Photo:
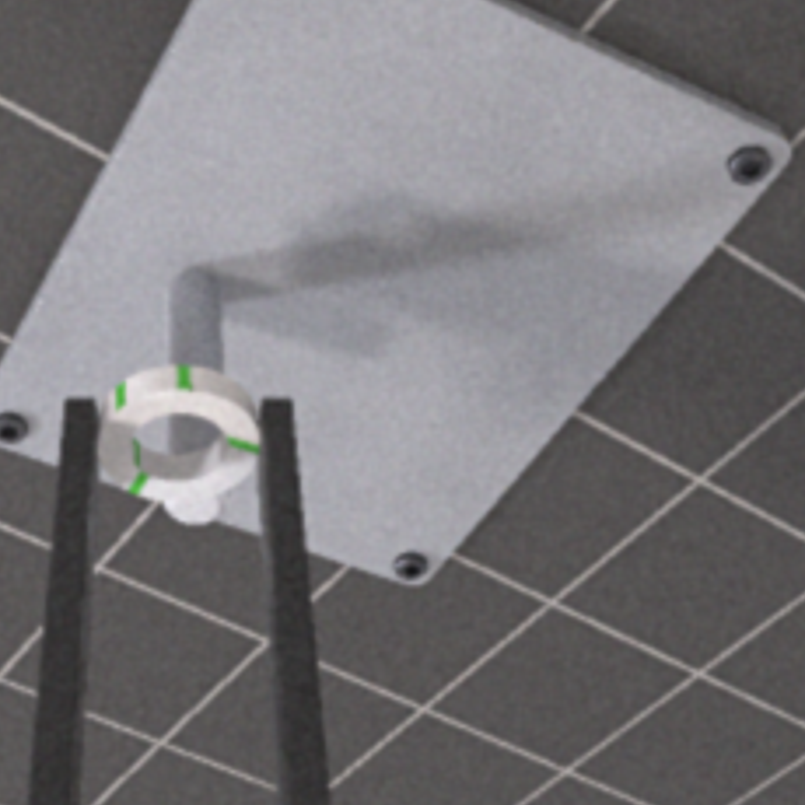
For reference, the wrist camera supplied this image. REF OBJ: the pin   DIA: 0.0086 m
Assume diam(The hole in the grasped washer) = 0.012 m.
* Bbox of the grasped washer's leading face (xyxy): [98, 363, 257, 475]
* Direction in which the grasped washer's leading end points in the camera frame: [-0.03, -0.67, 0.74]
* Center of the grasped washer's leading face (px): [177, 421]
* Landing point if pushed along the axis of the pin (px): [177, 404]
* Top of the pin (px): [196, 507]
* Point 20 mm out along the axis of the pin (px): [197, 626]
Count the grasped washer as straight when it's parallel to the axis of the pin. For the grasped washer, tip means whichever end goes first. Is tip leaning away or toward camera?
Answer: toward
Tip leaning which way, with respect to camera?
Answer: Toward the camera.
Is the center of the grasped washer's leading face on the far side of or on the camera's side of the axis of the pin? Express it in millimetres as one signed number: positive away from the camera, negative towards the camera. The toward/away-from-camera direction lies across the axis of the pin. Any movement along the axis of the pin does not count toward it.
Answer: -18
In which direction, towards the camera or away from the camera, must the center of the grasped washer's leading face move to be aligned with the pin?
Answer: Away
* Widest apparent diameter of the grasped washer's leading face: 159 px
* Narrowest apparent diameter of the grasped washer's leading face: 110 px
